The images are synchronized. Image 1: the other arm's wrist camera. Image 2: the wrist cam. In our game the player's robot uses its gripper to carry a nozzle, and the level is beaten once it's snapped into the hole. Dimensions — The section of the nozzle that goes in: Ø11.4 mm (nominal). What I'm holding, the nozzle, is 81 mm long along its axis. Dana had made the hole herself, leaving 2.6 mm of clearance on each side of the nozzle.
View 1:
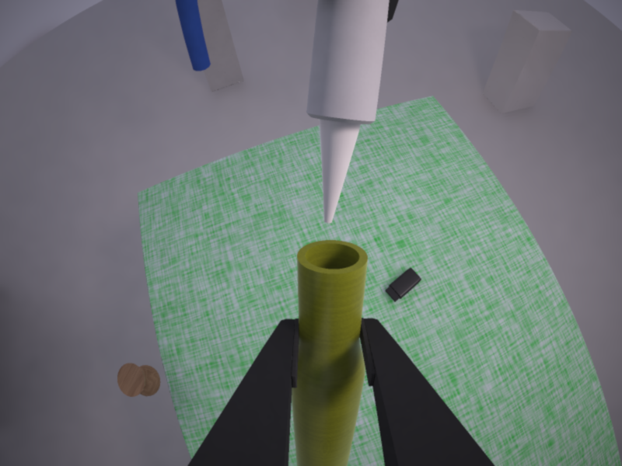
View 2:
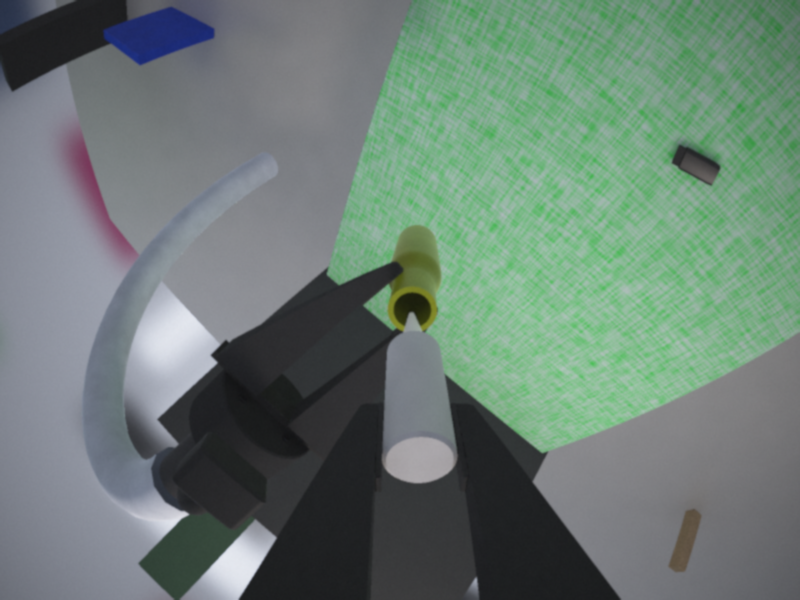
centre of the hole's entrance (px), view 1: [332, 255]
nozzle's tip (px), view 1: [327, 221]
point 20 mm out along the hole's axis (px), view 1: [334, 192]
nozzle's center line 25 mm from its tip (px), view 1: [338, 137]
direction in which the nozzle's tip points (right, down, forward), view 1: [-0.10, 0.90, 0.42]
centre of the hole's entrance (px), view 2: [412, 310]
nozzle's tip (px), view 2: [411, 314]
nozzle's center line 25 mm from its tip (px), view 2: [413, 345]
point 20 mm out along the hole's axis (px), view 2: [411, 328]
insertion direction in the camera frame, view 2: [0.05, -0.33, 0.94]
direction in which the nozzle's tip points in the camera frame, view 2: [0.00, -0.41, 0.91]
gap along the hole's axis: 10.6 mm
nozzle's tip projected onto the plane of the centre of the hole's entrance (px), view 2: [412, 305]
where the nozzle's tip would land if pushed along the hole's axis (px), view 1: [327, 253]

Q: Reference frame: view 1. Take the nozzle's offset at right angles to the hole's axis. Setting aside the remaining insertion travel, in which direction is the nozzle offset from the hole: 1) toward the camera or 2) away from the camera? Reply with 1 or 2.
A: 2

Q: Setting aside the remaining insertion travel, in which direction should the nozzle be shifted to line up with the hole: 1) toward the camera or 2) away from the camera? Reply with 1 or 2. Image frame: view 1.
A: 1

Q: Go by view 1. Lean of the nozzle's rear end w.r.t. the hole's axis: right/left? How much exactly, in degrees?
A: 5.5 degrees right

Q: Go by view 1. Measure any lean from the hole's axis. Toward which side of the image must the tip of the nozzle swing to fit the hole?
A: Right

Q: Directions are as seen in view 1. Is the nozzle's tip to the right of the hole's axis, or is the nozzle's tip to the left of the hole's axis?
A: left

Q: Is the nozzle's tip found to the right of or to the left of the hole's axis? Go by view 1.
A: left
